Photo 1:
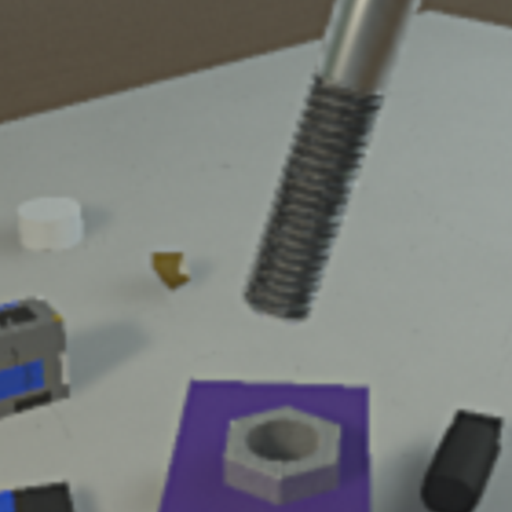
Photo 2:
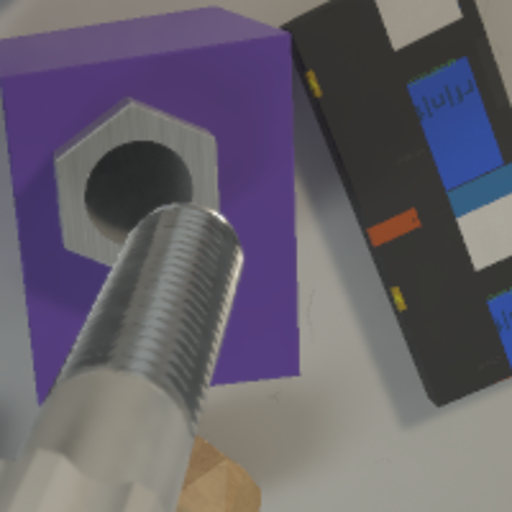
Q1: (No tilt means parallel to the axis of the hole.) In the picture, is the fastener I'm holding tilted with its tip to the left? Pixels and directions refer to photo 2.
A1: No

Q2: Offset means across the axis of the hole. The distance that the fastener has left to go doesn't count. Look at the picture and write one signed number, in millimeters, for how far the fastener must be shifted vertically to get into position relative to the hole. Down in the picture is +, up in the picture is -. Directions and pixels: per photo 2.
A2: -2 mm

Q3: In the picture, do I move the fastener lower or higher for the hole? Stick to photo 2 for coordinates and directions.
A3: Move it higher in the picture.

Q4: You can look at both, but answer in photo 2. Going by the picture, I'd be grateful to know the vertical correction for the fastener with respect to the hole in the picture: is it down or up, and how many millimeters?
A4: Up, 2 mm

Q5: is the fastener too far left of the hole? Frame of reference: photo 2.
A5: no

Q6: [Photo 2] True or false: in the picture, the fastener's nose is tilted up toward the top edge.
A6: True

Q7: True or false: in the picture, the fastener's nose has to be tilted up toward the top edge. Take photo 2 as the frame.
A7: False
